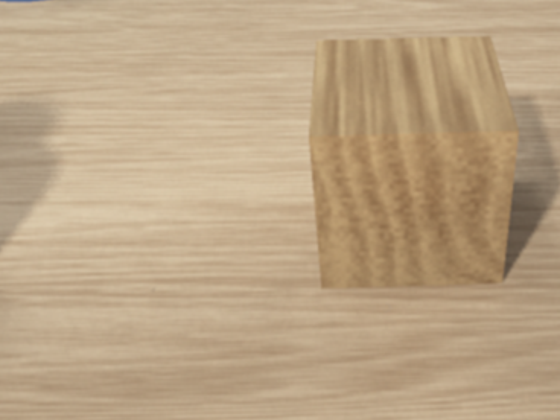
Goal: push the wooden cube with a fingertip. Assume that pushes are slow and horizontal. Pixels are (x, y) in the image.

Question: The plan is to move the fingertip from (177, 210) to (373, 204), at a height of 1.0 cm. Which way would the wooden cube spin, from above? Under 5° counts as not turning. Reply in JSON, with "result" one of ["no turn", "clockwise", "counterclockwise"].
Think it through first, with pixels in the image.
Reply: In the image, it goes mostly right.
The center of mass is at (407, 159). Projected to the push's height, it's at (407, 203).
The push's line passes through the center of mass.
Pushing right, through the center of mass, slides it with almost no turn.
Answer: {"result": "no turn"}
